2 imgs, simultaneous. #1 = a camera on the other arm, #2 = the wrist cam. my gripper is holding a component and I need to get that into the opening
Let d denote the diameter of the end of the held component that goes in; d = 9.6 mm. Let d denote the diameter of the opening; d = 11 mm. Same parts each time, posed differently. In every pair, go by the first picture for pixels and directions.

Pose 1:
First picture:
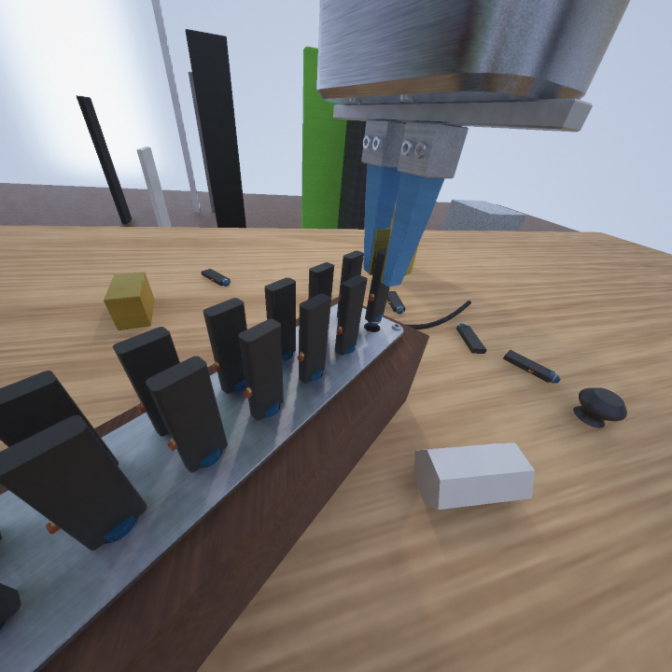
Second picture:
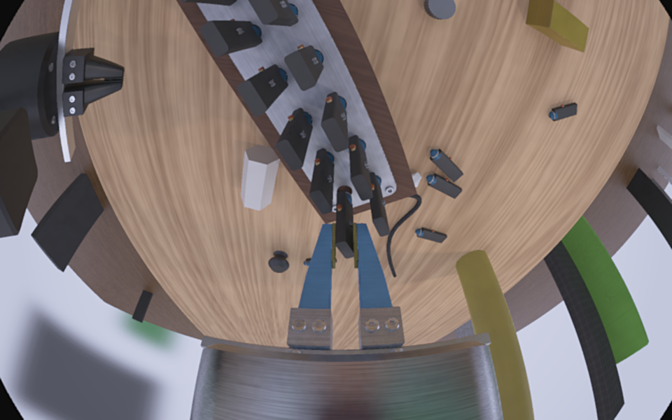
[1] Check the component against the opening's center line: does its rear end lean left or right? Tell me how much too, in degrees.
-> 0.0°
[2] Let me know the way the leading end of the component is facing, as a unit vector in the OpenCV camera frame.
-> [-0.09, 0.80, 0.60]
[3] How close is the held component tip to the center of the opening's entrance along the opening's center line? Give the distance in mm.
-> 2 mm

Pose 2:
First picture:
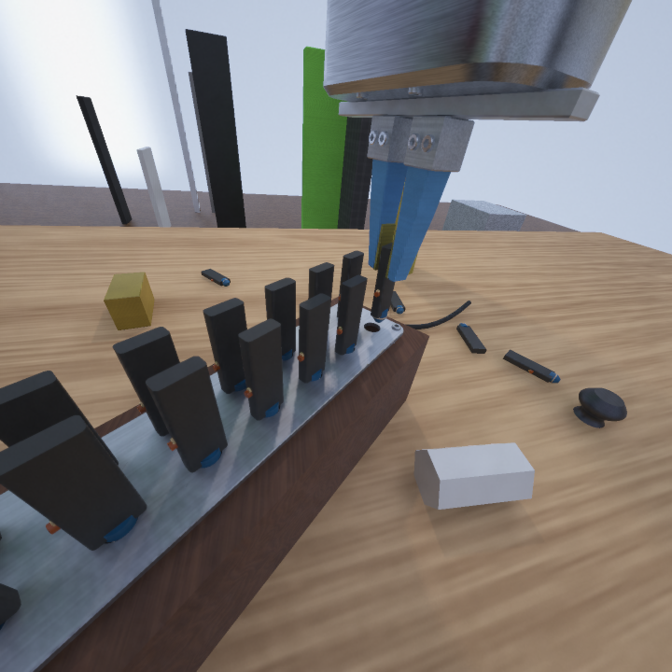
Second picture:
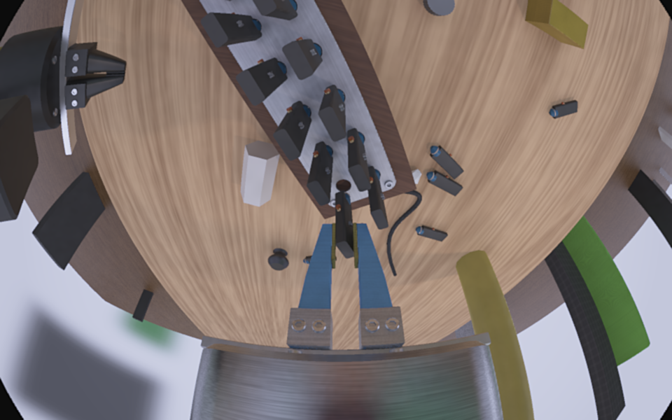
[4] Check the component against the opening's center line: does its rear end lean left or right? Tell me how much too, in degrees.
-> left, 1.3°
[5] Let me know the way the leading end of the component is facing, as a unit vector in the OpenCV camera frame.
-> [-0.07, 0.82, 0.57]
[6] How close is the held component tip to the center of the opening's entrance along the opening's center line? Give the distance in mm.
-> 4 mm

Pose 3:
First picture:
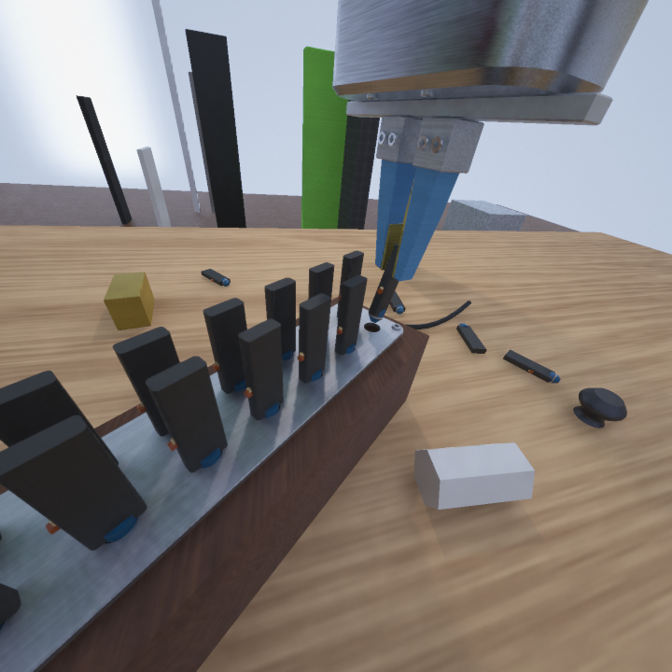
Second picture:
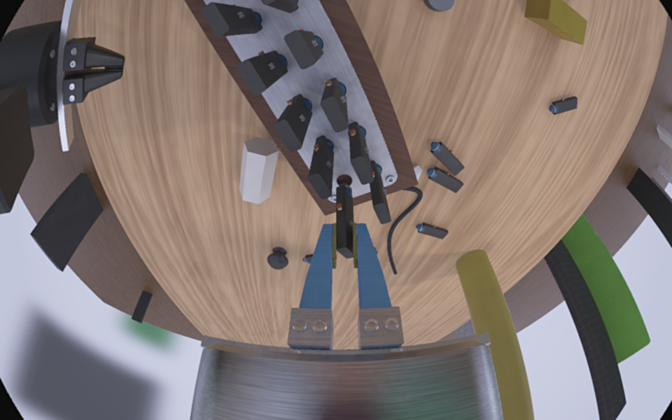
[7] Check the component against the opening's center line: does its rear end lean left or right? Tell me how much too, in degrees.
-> right, 10.0°
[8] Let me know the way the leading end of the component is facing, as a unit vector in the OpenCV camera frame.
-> [-0.29, 0.83, 0.47]
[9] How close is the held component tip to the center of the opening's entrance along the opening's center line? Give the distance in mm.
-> 5 mm

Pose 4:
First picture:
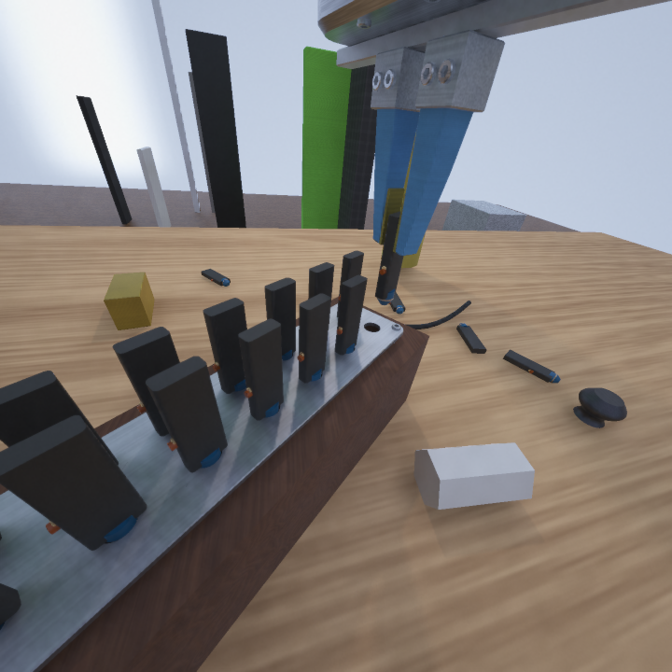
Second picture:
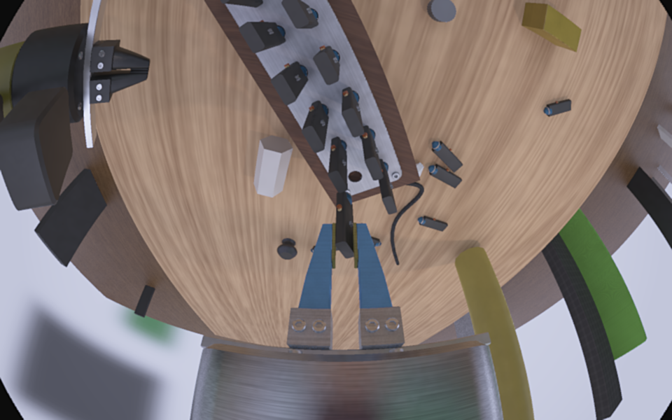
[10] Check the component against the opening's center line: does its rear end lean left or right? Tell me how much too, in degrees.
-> left, 1.0°
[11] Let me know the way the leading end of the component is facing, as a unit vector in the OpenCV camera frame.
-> [-0.07, 0.80, 0.60]
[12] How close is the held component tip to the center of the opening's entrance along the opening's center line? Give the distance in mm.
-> 23 mm

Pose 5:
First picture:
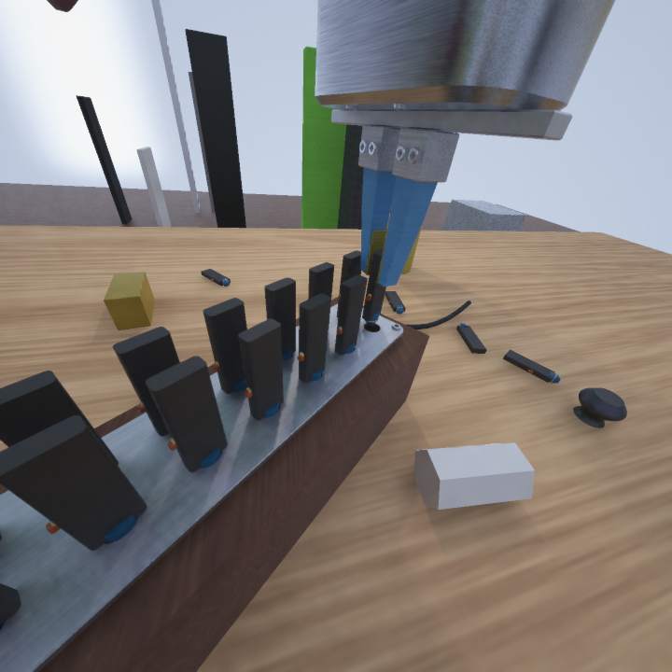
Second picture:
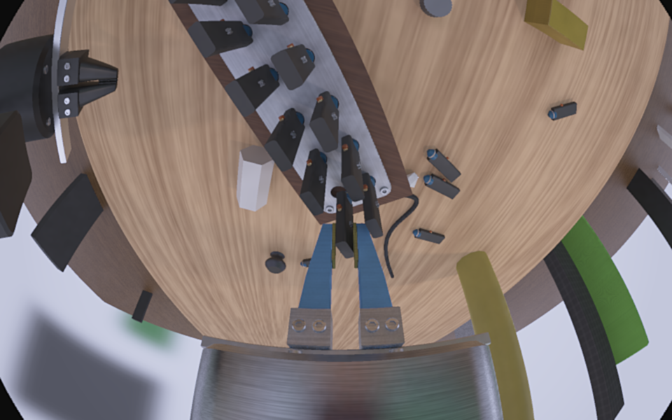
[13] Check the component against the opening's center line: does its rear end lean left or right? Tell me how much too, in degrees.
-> 0.0°
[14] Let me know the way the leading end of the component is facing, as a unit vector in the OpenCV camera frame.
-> [-0.09, 0.80, 0.60]
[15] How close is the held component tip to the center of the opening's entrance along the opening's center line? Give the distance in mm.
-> 0 mm

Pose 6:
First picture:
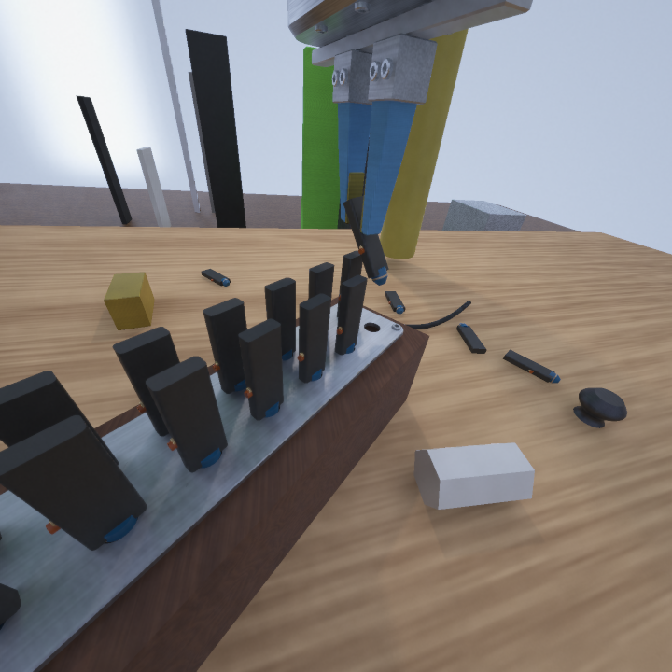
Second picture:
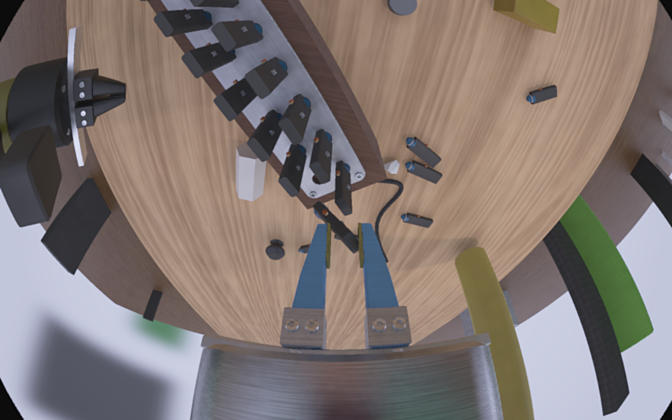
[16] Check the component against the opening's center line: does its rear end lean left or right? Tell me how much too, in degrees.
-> left, 29.2°
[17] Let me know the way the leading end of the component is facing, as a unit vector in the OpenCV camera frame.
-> [0.35, 0.89, 0.28]
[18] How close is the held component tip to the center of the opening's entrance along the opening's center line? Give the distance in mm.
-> 30 mm
